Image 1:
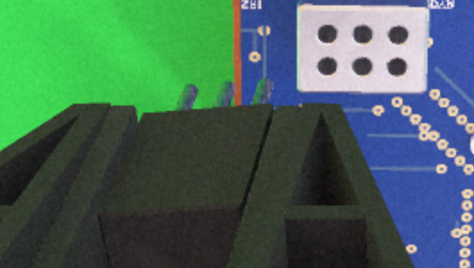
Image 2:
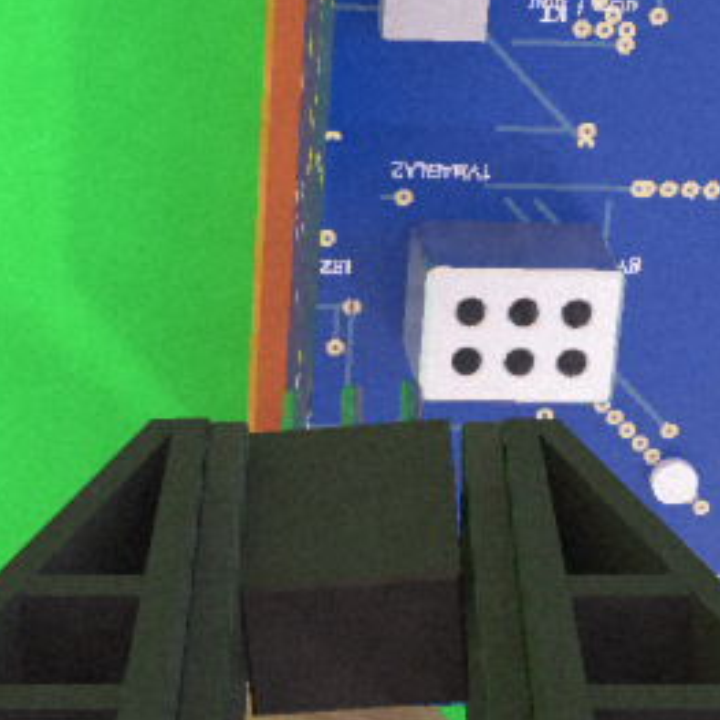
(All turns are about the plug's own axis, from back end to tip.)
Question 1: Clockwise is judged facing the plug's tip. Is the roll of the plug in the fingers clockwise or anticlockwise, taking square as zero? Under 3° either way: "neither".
Clockwise

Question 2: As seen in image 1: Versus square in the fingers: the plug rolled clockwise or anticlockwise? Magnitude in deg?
Anticlockwise, 5°

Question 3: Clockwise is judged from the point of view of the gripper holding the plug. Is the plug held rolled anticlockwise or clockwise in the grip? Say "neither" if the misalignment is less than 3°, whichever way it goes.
Anticlockwise
